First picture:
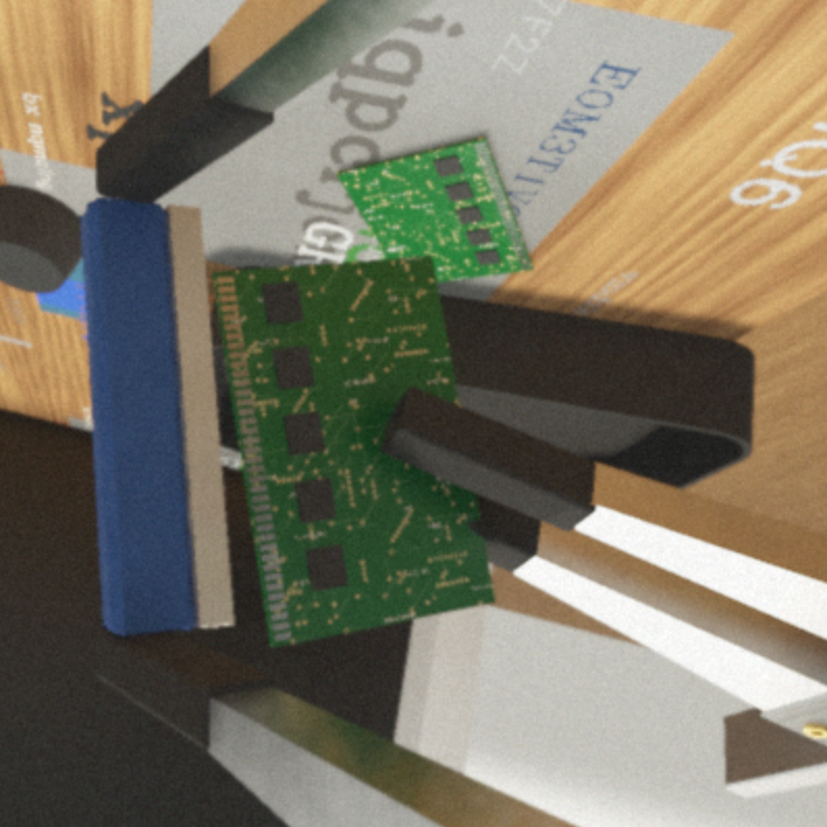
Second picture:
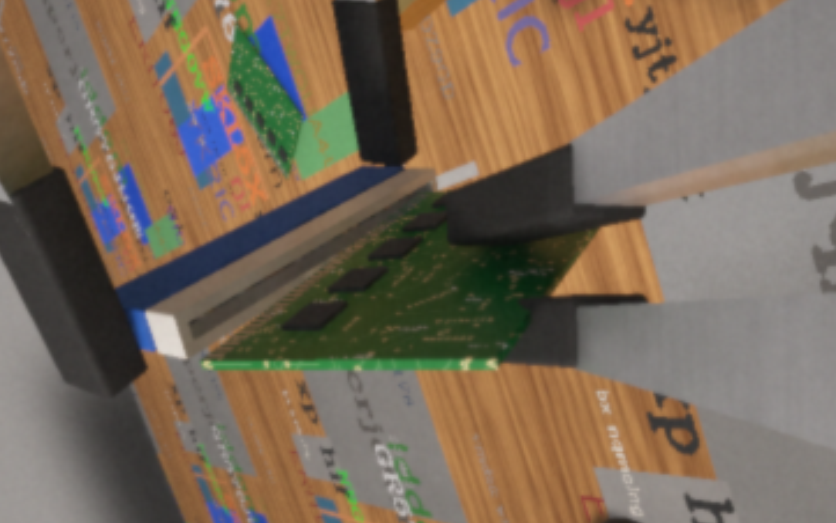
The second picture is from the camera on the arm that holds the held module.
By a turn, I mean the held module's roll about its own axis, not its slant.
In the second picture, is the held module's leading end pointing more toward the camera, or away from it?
Away

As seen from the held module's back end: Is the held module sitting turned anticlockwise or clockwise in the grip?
Anticlockwise

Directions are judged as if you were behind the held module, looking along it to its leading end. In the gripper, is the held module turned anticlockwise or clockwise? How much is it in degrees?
27° anticlockwise

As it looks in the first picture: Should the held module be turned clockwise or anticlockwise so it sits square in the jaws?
Anticlockwise

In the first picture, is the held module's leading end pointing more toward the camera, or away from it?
Toward
